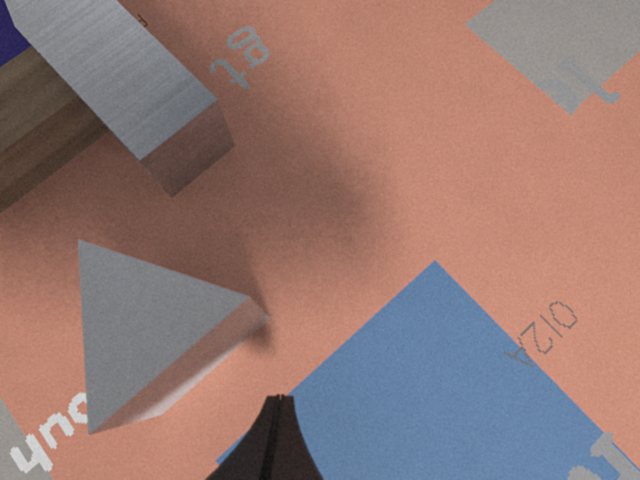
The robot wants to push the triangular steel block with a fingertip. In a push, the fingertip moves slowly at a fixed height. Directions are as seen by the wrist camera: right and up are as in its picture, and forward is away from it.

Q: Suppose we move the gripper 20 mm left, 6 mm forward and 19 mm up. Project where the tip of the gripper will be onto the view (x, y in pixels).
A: (210, 322)

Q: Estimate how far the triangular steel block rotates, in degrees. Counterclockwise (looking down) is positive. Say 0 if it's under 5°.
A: 19
